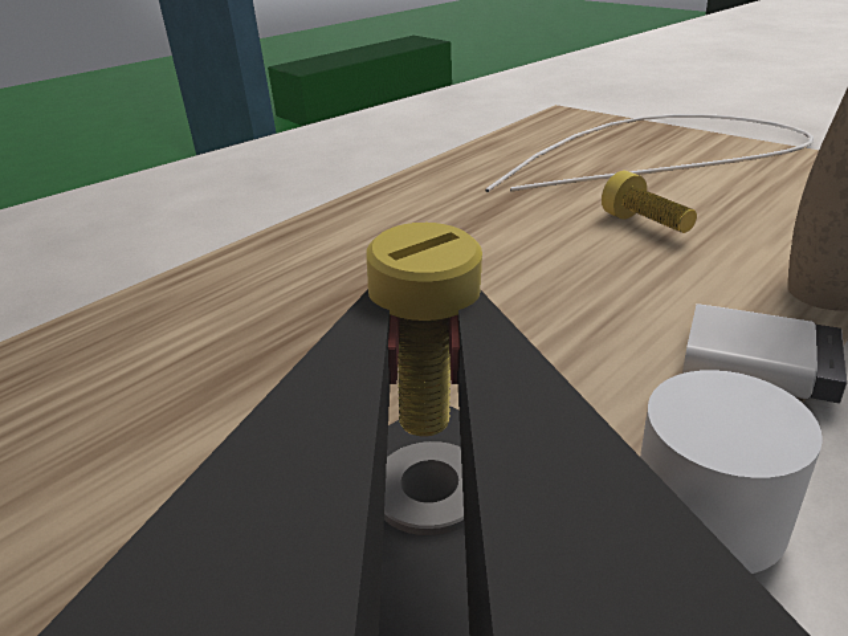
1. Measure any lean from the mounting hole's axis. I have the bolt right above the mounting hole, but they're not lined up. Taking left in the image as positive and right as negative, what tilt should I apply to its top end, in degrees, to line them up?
3°

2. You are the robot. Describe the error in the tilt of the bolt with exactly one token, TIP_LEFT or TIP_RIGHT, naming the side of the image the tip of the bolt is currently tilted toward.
TIP_LEFT

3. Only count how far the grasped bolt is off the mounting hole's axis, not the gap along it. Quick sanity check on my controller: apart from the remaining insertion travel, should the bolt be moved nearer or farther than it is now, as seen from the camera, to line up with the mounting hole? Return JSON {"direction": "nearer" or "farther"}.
{"direction": "nearer"}

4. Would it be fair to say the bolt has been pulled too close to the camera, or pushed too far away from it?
pushed

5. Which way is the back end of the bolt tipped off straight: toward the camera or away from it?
The back end is tipped toward the camera.

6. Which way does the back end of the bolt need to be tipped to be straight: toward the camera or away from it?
The back end needs to be tipped away from the camera.
